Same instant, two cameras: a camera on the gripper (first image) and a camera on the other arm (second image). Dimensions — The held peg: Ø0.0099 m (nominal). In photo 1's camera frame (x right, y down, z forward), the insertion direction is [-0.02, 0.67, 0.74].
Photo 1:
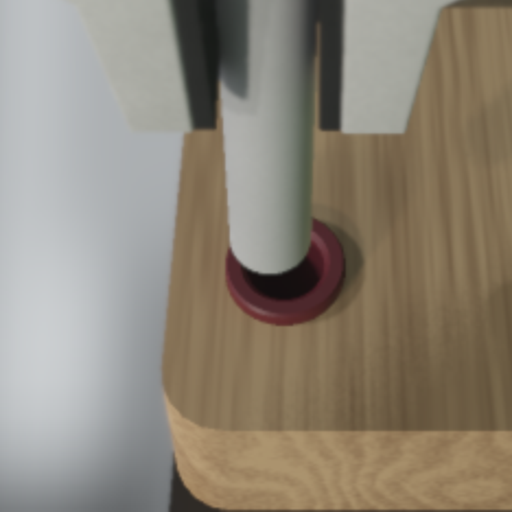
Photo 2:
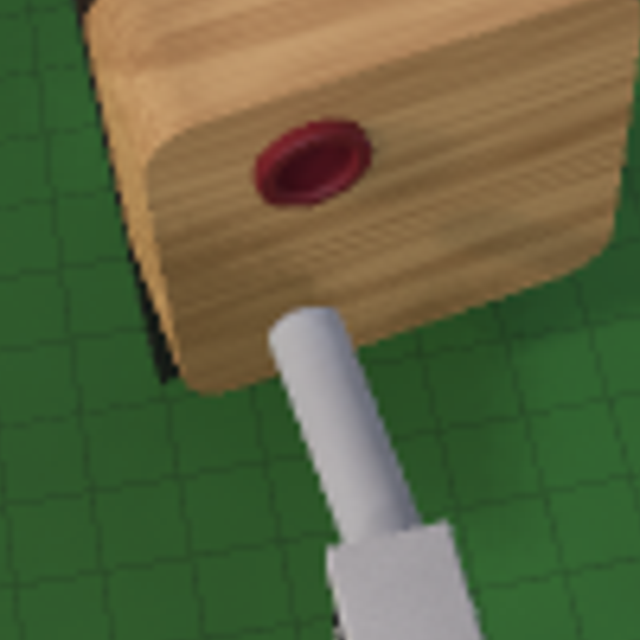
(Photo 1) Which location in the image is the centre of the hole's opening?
(285, 261)
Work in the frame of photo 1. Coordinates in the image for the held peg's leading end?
(270, 240)
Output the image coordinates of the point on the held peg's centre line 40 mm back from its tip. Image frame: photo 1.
(267, 40)
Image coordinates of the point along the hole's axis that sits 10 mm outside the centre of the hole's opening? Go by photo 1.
(284, 223)
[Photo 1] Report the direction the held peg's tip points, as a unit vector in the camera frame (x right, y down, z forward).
[-0.04, 0.65, 0.76]
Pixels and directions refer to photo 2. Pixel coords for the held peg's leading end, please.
(302, 323)
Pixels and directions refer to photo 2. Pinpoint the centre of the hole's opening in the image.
(316, 172)
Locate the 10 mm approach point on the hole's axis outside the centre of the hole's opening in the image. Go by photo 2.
(342, 230)
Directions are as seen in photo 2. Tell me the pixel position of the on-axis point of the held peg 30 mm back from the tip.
(378, 523)
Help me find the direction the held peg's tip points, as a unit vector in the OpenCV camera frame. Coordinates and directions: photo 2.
[-0.33, -0.78, 0.53]
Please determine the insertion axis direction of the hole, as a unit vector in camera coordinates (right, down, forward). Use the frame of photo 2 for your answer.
[-0.36, -0.76, 0.53]
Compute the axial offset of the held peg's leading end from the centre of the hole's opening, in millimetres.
22.3 mm
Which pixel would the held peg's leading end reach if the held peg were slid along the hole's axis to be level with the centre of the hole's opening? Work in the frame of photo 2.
(246, 190)
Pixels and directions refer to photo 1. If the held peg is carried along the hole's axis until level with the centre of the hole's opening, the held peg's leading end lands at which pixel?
(274, 327)
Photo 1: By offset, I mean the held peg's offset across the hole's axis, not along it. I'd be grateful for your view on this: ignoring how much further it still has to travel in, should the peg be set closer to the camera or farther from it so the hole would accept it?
farther
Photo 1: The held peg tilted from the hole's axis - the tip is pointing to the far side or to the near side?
Far side
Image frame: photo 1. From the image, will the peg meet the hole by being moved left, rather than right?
No
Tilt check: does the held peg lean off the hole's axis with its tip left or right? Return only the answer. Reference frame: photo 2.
Right
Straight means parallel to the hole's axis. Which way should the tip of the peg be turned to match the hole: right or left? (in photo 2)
Left
